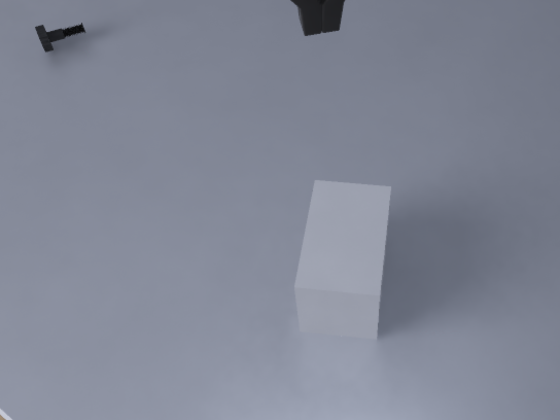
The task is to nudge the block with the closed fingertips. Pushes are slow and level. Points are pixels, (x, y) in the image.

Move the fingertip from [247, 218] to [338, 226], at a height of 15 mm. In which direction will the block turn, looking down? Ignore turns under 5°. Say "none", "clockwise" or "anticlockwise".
clockwise
